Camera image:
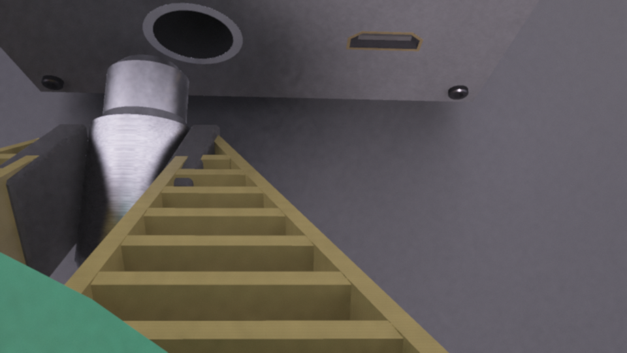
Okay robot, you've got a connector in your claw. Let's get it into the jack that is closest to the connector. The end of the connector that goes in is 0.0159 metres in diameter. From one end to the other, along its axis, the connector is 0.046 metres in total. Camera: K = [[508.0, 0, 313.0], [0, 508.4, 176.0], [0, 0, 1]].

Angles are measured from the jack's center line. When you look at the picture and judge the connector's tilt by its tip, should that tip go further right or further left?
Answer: The tip should go further right.
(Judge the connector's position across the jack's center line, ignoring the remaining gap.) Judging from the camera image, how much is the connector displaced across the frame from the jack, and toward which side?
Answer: 7.8 mm toward the left
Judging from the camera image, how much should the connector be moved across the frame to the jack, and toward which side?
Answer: 7.8 mm toward the right
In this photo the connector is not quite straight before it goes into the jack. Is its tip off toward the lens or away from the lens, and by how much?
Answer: Toward the lens, 7°
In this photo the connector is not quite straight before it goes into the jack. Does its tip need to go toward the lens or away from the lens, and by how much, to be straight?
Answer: Away from the lens, 7°
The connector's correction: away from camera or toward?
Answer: Toward the camera.
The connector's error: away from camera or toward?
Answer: Away from the camera.
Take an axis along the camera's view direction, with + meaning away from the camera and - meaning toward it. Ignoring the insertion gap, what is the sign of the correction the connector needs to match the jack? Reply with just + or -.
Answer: -
